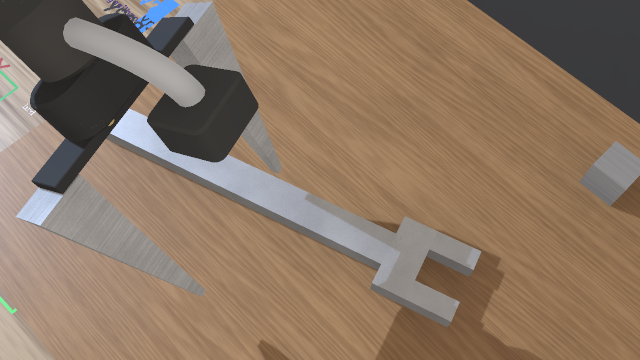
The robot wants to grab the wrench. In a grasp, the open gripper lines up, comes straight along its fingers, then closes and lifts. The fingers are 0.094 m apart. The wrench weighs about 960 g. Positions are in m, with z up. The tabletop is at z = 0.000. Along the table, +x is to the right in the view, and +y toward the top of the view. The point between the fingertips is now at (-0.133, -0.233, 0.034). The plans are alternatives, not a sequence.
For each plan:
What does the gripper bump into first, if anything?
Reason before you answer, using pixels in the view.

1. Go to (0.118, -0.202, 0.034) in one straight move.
Path of the gripper's tip: (241, 228) to (611, 187)
Height above the table: 0.034 m to 0.034 m
Nothing is in the way.
Answer: Nothing

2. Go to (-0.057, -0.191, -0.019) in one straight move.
Path of the gripper's tip: (241, 228) to (351, 204)
Height above the table: 0.034 m to -0.019 m
After 0.064 m, a finger hits the table at (279, 267).
Answer: The table

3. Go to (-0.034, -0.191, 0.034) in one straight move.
Path of the gripper's tip: (241, 228) to (387, 173)
Height above the table: 0.034 m to 0.034 m
Nothing is in the way.
Answer: Nothing
